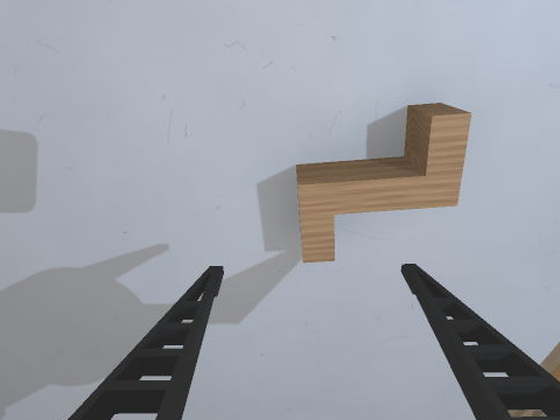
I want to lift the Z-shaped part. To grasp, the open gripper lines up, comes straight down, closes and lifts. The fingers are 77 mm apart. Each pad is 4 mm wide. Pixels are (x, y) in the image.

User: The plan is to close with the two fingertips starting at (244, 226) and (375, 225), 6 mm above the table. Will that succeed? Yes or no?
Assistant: Yes
